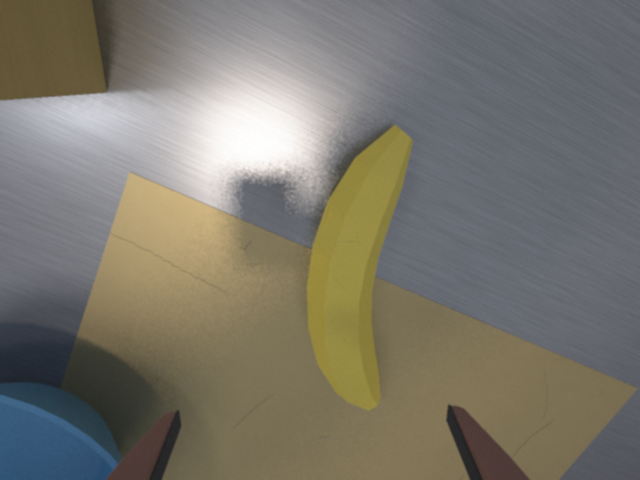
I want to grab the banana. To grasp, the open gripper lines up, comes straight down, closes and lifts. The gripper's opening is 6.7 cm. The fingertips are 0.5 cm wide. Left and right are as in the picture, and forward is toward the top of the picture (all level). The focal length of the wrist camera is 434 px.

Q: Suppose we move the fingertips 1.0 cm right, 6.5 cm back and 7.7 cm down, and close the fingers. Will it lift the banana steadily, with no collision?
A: No

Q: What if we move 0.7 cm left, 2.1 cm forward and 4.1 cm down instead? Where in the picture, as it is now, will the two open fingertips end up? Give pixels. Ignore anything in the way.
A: (186, 273) and (393, 270)

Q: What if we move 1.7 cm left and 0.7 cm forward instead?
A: (107, 396) and (381, 390)

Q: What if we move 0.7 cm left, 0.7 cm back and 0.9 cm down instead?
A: (168, 414) and (411, 409)
